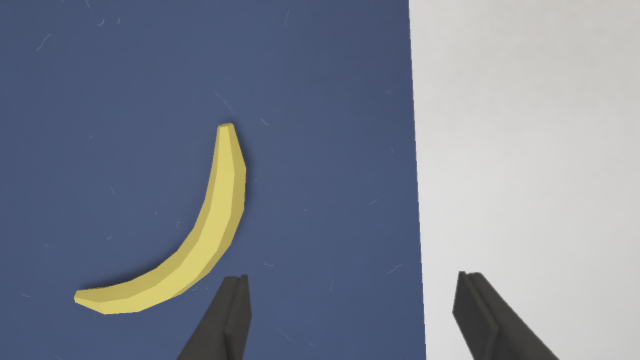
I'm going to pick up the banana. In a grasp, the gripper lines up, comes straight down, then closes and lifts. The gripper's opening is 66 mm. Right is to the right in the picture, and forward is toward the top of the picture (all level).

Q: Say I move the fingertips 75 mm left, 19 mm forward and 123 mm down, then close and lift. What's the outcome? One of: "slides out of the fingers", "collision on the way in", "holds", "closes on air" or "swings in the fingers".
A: holds
